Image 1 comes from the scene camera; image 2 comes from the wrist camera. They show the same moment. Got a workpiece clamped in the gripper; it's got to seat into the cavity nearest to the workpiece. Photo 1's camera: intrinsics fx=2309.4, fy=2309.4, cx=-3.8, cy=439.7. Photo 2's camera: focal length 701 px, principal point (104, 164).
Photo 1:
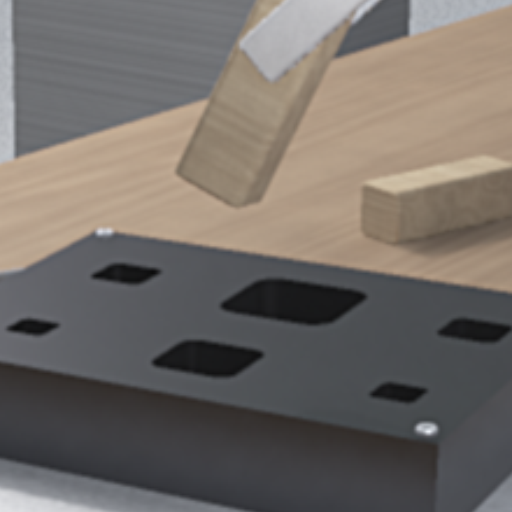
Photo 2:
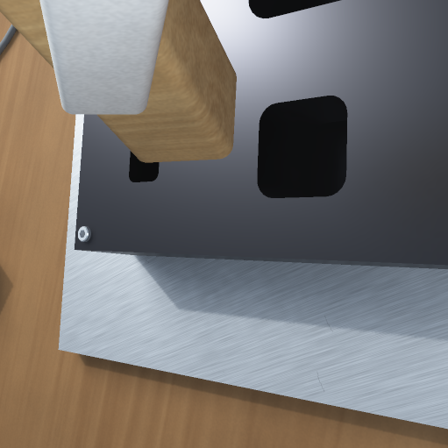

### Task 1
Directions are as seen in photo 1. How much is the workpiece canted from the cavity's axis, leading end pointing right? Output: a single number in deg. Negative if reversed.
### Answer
-25.0

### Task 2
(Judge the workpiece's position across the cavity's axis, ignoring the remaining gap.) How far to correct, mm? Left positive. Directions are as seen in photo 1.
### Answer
2 mm

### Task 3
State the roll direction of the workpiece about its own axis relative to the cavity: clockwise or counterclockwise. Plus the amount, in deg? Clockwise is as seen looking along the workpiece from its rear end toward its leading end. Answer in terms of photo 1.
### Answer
5.0° counterclockwise

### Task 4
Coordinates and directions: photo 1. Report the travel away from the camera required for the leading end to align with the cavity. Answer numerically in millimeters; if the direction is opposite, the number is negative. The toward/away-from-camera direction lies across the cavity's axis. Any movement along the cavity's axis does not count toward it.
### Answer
3

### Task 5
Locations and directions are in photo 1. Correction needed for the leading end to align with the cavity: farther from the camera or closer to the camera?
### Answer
Farther
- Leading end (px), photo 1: (216, 188)
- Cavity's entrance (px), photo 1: (207, 358)
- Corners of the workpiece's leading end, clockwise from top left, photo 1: (173, 173), (198, 168), (258, 202), (235, 209)
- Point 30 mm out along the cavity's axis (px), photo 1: (209, 255)
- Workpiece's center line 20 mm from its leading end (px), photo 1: (249, 122)
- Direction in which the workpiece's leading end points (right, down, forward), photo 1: [-0.40, 0.84, 0.35]
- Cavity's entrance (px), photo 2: (300, 147)
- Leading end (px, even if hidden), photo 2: (186, 116)
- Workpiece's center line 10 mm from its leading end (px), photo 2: (172, 95)
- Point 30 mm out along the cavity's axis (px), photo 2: (231, 126)
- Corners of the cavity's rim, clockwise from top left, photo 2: (259, 105), (347, 92), (346, 196), (256, 198)
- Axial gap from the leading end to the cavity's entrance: 50 mm
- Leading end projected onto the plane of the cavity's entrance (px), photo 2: (309, 153)
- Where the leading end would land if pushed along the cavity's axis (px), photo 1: (214, 361)

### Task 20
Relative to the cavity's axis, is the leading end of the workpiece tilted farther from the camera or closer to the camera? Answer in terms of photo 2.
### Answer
Farther

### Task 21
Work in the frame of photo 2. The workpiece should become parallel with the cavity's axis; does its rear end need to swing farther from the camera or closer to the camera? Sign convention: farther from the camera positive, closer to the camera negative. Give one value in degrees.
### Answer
17.0
